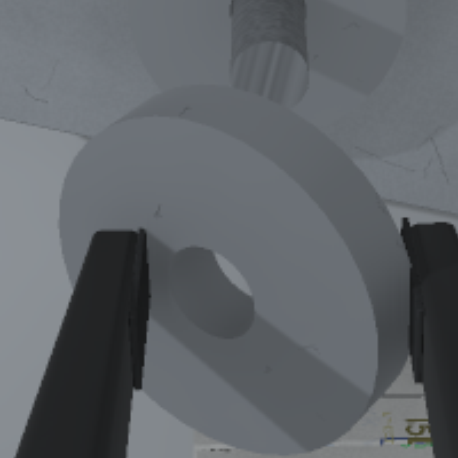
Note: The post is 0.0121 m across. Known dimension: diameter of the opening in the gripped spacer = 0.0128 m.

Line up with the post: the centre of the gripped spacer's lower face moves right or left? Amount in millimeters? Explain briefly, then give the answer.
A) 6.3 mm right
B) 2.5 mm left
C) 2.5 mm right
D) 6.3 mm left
Leading end at (254,256), post at (269,78)
Gap along the axis ≈ 54.7 mm
Pushed straight on, it lands at (253,76)
Its miss has a component of 16.5 px left
Scale that way ≈ 6.55 px/mm
Offset = 16.5 / 6.55 = 2.5 mm
Final answer: C
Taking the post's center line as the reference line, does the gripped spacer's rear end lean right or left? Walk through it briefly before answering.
Leading end at (254,256)
10 mm back along its center line: (207,296)
If it were straight, that would be at (254,298)
The difference has a component of 47.1 px left
At about 8.4 px/mm, that's 47.1 / 8.4 = 5.6 mm
Its rear end leans asin(5.6 / 10) = 34° that way, so its leading end points right
Final answer: left
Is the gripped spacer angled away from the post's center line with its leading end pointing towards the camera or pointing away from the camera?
towards
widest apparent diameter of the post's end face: 79 px
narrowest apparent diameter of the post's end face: 72 px
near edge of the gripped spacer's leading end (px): (243,88)
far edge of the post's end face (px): (270,114)
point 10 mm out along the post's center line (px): (270,106)
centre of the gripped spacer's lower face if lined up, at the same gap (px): (274,258)
